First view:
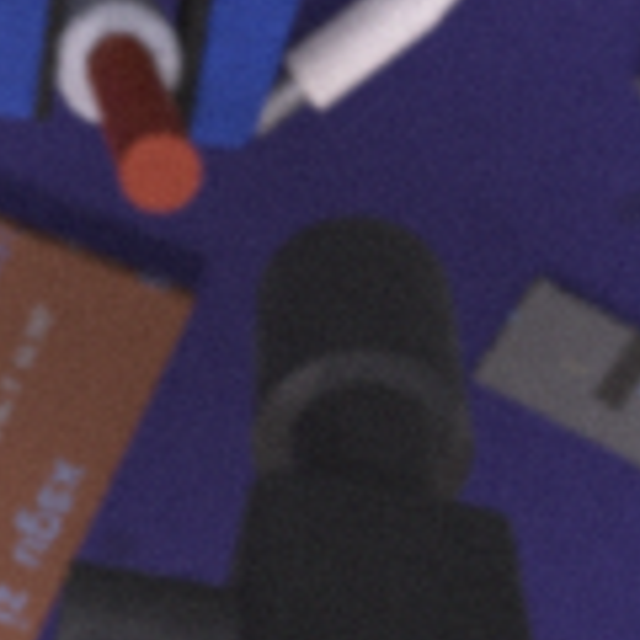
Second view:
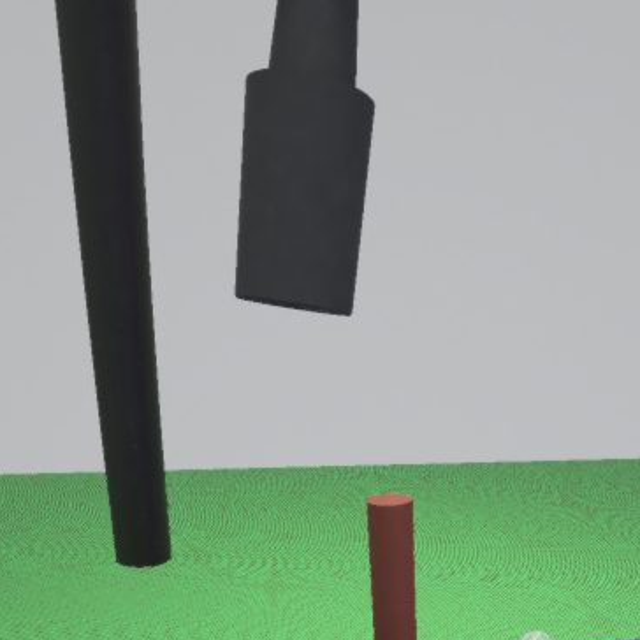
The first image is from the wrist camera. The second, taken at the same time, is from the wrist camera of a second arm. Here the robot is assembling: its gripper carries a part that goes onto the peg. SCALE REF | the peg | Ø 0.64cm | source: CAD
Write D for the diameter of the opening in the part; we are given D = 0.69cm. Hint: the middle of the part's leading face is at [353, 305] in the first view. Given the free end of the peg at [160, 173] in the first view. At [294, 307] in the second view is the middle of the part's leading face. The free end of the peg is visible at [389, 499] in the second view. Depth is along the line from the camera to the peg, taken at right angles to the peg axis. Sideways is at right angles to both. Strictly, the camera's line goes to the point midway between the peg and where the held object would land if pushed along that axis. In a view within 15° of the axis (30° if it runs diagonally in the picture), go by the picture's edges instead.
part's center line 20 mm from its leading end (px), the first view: [362, 441]
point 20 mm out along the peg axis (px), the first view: [199, 273]
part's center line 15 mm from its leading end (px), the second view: [305, 161]
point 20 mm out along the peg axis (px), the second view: [382, 340]
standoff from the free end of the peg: 24 mm
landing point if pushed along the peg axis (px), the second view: [311, 504]
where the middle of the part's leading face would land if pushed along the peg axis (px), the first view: [290, 182]

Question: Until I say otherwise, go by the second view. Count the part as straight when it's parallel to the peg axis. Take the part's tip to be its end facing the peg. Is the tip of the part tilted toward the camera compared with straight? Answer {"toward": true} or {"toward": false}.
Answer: {"toward": true}

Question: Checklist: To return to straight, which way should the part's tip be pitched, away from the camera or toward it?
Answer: The tip should be pitched 3° away from the camera.

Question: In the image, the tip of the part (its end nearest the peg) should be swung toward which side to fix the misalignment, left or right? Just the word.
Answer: right

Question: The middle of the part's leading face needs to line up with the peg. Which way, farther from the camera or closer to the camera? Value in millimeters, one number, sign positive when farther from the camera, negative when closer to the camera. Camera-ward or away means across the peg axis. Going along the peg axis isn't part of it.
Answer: 0

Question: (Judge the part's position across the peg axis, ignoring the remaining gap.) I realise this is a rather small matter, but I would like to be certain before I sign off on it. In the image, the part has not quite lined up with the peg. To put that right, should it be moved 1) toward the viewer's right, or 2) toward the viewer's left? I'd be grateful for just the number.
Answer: 1

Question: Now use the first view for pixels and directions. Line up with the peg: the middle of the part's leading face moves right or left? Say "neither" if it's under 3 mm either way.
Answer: left

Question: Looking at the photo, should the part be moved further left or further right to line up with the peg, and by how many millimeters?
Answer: Further left, 9 mm
